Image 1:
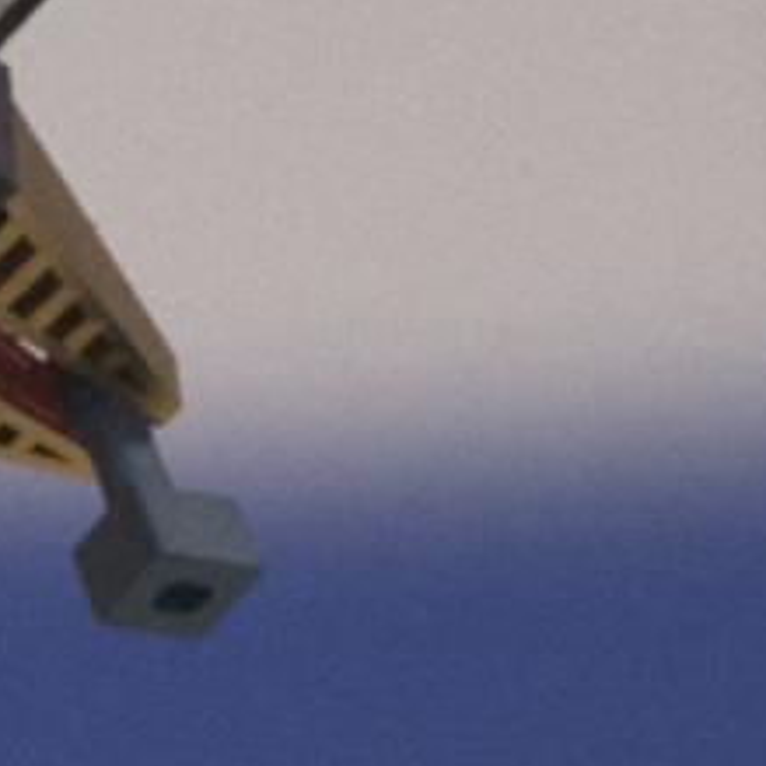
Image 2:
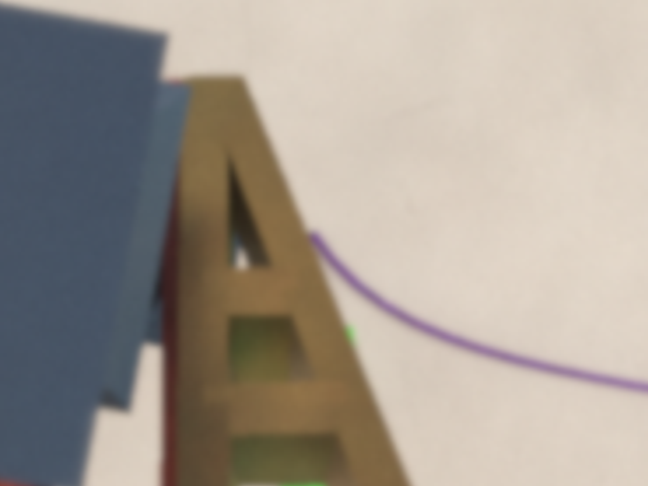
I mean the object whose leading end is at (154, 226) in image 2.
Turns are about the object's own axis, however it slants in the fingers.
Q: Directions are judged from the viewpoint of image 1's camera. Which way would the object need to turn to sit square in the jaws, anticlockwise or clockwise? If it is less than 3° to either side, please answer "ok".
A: clockwise
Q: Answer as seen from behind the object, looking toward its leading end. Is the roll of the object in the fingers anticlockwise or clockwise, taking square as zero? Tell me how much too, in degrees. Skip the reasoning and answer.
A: clockwise, 11.9°
